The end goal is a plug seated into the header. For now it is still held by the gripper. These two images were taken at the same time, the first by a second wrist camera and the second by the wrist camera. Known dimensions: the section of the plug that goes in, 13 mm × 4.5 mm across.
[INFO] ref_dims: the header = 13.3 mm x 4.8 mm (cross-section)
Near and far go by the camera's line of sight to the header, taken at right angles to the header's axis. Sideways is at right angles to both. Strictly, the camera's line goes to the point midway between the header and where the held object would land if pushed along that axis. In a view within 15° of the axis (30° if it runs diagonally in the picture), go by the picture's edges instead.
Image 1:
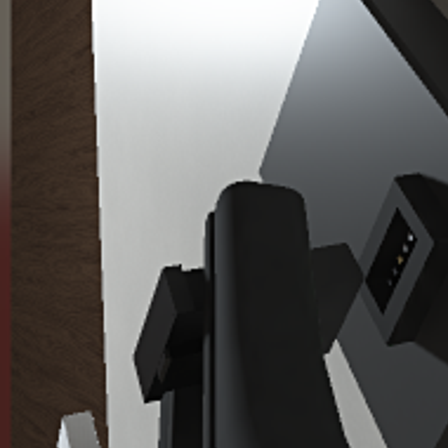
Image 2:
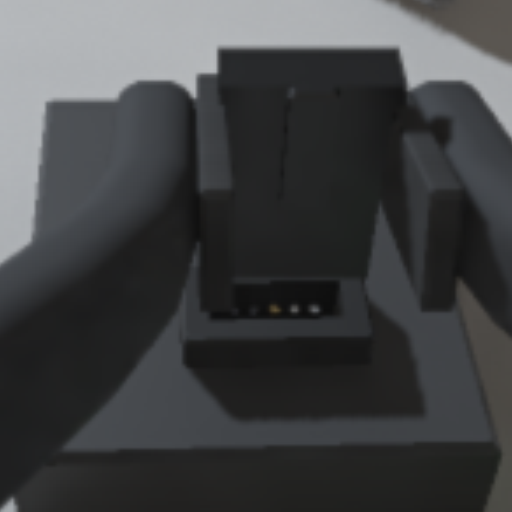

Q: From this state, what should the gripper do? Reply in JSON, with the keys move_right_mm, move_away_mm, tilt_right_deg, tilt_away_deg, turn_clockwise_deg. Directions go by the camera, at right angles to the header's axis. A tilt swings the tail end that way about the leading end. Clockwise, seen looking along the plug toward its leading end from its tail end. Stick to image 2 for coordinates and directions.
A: {"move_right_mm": -1.3, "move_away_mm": 3.5, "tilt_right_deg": 0, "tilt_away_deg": 0, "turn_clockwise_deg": -2}
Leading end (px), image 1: [339, 297]
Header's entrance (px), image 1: [389, 261]
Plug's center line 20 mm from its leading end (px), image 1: [177, 331]
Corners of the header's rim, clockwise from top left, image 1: [397, 206], [417, 239], [382, 315], [364, 281]
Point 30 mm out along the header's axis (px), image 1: [161, 304]
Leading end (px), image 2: [292, 262]
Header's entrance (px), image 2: [275, 299]
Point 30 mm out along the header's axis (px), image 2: [295, 59]
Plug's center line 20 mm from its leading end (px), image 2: [308, 92]
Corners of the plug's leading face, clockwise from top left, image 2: [220, 244], [360, 244], [366, 281], [221, 281]
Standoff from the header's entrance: 9 mm
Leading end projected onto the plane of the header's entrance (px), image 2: [286, 329]
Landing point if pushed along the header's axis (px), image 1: [406, 283]
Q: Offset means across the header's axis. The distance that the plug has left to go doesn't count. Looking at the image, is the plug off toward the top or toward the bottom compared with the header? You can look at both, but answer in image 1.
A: It's off toward the bottom of the image.
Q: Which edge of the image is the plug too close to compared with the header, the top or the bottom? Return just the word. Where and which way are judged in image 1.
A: bottom
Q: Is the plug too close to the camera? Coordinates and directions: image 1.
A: Yes.
